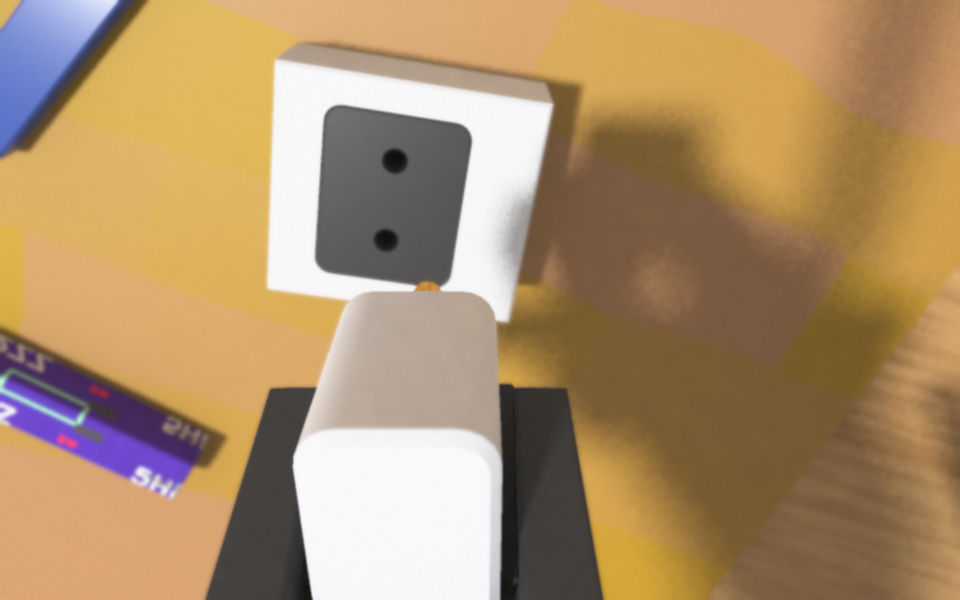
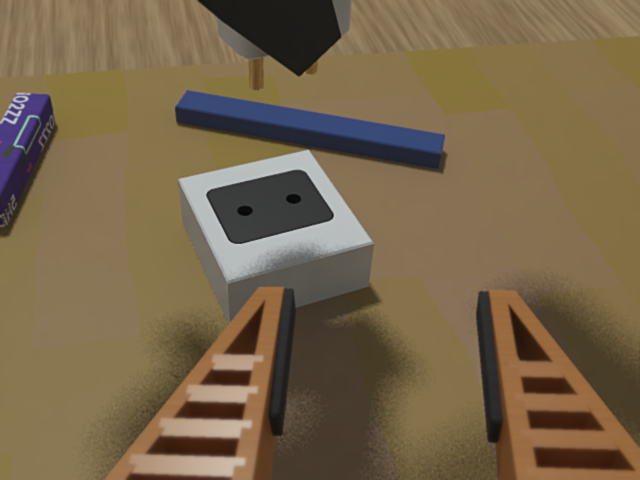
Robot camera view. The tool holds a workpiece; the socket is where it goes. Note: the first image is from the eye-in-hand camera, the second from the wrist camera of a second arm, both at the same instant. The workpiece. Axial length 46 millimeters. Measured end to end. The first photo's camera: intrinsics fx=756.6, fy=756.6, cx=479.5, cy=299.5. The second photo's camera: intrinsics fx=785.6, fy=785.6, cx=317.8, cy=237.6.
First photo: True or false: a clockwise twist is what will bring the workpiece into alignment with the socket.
True

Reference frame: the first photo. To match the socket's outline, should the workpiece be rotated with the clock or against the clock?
with

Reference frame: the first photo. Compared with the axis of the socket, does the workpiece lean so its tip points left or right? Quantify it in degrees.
0 degrees

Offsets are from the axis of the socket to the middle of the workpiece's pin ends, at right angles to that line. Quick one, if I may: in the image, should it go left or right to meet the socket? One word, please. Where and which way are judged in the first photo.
left

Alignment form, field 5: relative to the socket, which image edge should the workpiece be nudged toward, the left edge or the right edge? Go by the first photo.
Left edge
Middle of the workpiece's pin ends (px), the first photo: (429, 347)
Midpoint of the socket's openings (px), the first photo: (390, 201)
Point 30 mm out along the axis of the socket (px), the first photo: (373, 257)
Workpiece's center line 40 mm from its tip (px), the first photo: (408, 538)
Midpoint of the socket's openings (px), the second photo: (269, 204)
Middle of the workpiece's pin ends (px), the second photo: (283, 79)
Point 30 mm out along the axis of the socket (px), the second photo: (269, 137)
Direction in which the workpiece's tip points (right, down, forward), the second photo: [-0.04, 0.73, 0.68]
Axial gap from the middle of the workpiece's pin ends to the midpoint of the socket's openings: 59.6 mm
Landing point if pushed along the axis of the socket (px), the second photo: (282, 225)
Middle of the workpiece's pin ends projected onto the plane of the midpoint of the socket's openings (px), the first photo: (445, 210)
